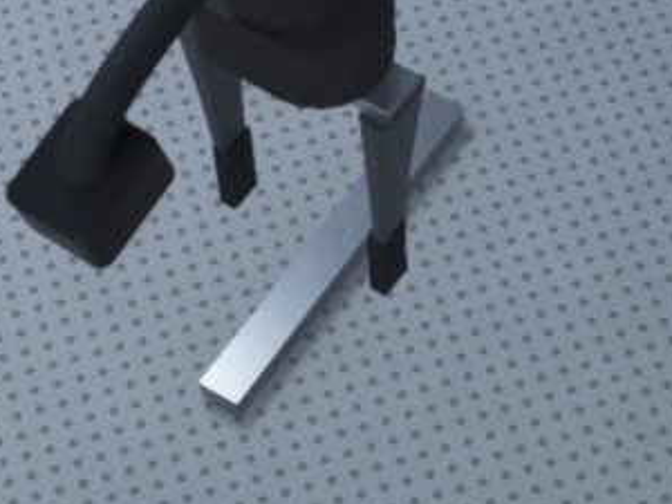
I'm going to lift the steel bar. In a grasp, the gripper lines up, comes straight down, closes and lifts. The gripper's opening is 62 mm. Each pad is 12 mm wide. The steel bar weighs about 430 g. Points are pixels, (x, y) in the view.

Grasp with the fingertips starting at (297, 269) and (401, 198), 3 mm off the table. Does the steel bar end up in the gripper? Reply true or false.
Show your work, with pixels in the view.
Way in: a finger hits the steel bar at (292, 274).
Answer: false
